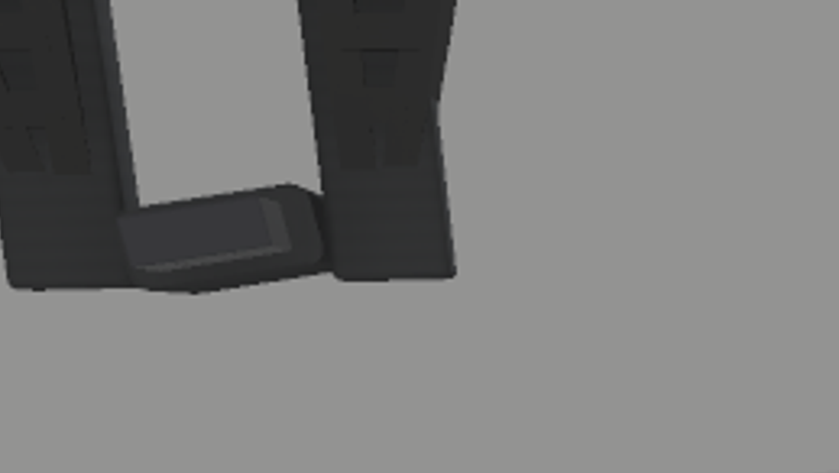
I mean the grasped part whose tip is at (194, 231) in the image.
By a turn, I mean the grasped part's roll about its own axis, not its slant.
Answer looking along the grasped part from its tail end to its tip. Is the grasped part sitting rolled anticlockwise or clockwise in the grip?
clockwise
